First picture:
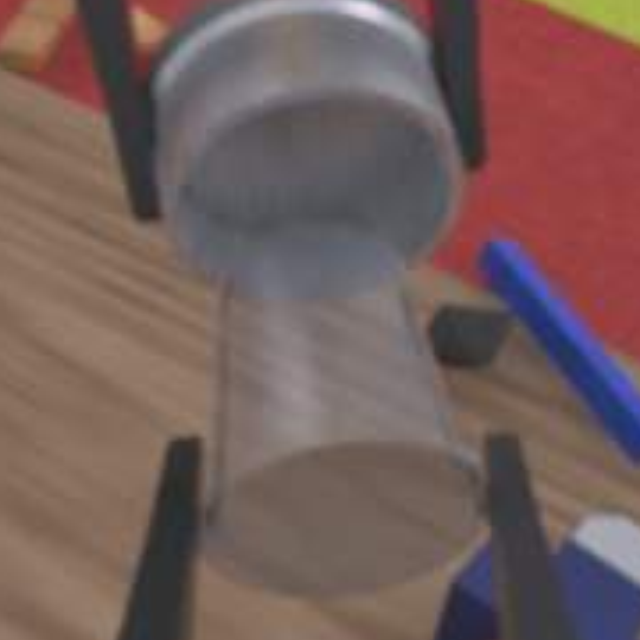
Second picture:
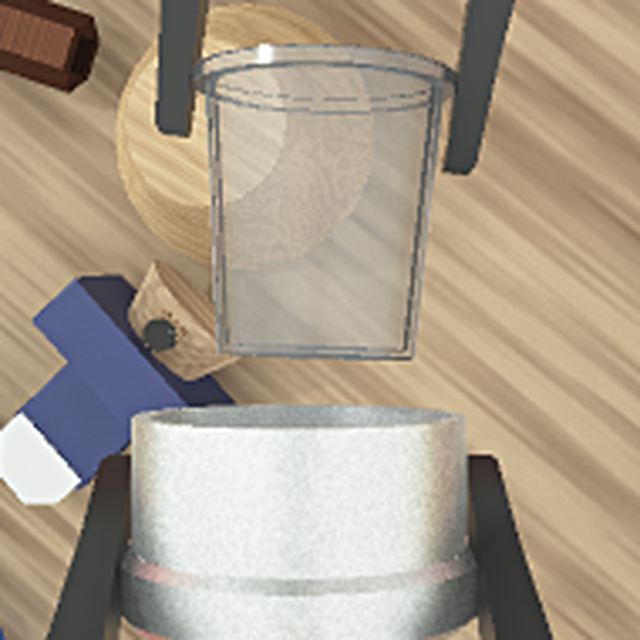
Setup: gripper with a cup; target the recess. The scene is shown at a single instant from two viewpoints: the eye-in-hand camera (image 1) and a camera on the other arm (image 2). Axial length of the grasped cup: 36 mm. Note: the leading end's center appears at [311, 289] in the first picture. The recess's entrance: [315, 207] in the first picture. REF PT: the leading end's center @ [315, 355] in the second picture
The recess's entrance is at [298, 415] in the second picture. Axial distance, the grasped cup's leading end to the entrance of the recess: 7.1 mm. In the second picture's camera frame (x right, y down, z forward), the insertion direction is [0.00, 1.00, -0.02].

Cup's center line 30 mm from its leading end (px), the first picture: [339, 479]
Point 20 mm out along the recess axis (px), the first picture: [339, 321]
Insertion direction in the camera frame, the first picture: [-0.15, -0.74, 0.66]
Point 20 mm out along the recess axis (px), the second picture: [298, 251]
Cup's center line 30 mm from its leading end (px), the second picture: [323, 123]
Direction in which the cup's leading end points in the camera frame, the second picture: [-0.03, 1.00, -0.01]
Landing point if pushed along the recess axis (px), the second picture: [316, 410]
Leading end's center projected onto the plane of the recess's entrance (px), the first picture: [304, 251]
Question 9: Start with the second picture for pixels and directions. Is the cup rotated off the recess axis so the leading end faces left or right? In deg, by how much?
Left, 2°
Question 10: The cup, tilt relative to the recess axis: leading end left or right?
Left
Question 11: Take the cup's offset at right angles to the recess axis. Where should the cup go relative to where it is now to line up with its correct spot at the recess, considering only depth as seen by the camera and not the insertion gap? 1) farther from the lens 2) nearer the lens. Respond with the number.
2
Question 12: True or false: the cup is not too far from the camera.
False
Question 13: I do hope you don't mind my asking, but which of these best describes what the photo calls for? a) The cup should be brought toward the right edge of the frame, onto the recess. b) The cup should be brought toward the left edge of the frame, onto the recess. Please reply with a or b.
b
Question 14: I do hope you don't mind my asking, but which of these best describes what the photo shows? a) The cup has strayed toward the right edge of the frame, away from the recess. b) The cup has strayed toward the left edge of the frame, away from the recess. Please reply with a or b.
a
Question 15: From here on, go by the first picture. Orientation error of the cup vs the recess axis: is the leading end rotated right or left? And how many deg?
Right, 2°
